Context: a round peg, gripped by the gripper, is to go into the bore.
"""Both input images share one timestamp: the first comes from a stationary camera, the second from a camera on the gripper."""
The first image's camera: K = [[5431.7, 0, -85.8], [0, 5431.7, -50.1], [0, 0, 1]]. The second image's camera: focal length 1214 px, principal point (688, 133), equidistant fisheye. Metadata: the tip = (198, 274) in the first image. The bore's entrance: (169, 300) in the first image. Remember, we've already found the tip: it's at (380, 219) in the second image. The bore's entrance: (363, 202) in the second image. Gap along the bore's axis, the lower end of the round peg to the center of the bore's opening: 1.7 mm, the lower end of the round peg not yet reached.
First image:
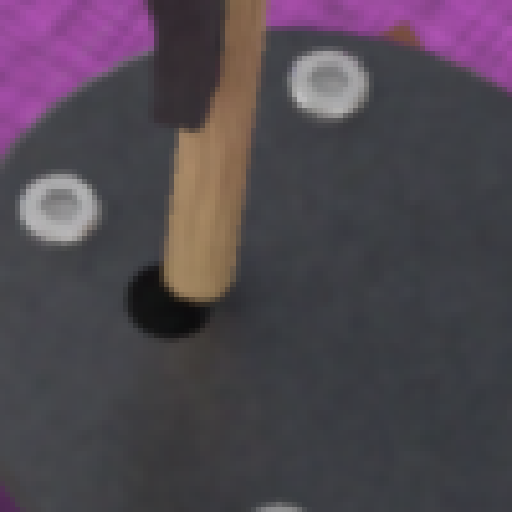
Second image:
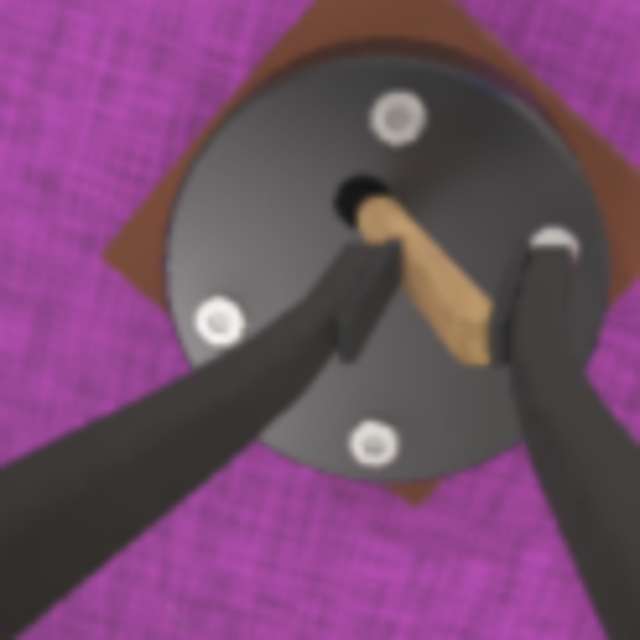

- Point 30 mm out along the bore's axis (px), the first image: (188, 109)
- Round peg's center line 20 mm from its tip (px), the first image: (219, 103)
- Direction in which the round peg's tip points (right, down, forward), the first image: [-0.05, 0.75, 0.66]
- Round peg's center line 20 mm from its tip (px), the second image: (414, 259)
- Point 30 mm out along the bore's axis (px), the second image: (346, 277)
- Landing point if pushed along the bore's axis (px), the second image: (380, 215)
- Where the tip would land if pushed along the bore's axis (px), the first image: (197, 285)
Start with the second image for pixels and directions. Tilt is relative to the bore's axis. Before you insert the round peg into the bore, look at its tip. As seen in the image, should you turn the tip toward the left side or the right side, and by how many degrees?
The right side, 13 degrees
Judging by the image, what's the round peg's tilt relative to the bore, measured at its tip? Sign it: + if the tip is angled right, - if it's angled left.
-13°
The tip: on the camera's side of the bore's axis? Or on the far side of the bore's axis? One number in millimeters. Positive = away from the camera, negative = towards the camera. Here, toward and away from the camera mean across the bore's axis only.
1
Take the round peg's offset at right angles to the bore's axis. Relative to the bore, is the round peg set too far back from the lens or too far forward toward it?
Too far back from the lens, 1 mm.
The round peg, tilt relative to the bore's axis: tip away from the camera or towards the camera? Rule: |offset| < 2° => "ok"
Away
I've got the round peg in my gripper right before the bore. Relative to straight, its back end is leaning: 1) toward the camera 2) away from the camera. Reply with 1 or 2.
1
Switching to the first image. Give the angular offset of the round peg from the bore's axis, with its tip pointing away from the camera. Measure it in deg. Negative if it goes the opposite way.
-14
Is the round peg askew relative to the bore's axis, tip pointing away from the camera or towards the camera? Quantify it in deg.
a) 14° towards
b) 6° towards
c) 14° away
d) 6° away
a
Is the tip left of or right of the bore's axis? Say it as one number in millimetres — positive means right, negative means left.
2
